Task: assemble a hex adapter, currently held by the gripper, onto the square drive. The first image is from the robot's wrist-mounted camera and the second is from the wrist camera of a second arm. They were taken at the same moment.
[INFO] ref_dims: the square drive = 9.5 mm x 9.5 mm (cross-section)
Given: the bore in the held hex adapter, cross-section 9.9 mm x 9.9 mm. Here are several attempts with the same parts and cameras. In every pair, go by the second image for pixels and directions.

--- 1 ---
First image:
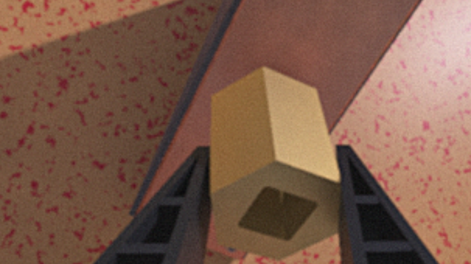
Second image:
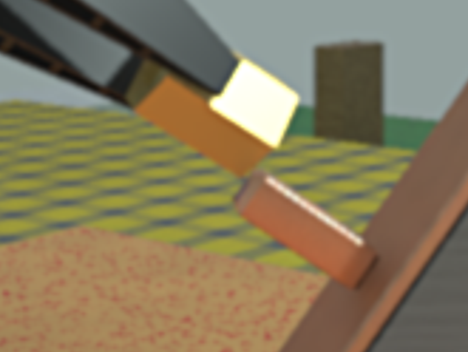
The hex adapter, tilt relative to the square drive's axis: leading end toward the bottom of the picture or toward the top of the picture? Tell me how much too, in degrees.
Up, 2°

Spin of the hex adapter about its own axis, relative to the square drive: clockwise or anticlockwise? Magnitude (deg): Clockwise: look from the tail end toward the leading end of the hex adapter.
Clockwise, 2°

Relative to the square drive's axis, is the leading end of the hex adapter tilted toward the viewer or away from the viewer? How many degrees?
Away, 9°

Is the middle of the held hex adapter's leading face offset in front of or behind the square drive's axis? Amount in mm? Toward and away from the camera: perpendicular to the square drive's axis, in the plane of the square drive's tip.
Behind, 6 mm
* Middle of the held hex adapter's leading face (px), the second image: (263, 131)

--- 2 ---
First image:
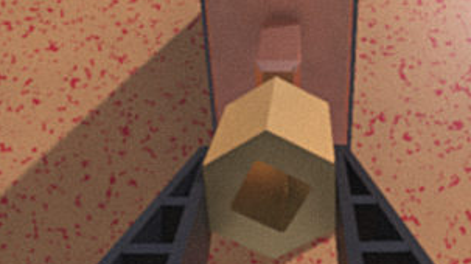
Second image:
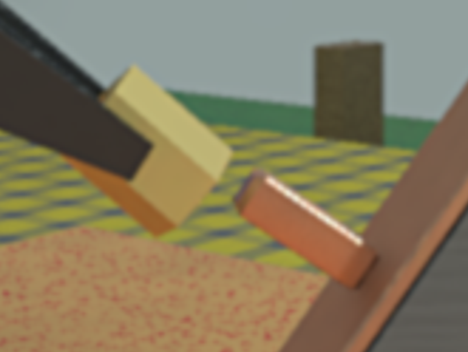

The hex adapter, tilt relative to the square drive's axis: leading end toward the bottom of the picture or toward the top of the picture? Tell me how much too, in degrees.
Down, 7°

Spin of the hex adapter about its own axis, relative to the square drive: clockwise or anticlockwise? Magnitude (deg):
Clockwise, 29°

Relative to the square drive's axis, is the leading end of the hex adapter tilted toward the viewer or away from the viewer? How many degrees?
0°

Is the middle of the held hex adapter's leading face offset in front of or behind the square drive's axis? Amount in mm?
Behind, 1 mm
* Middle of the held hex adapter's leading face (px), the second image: (195, 195)

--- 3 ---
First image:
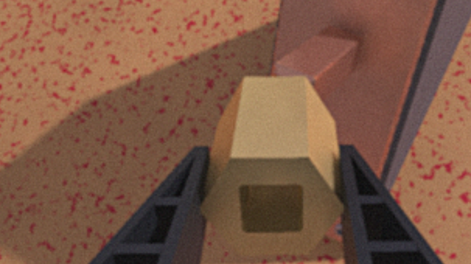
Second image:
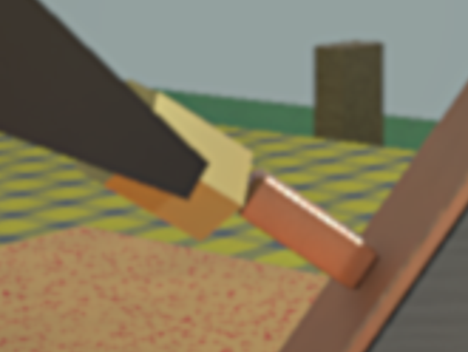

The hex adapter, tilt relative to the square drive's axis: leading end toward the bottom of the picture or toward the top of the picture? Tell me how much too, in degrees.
Up, 2°

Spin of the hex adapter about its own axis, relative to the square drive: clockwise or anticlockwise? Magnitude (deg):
Anticlockwise, 10°

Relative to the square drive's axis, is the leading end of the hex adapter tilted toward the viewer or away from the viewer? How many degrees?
Away, 27°

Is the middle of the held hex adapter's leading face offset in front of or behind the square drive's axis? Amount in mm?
0 mm
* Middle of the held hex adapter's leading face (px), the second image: (212, 189)
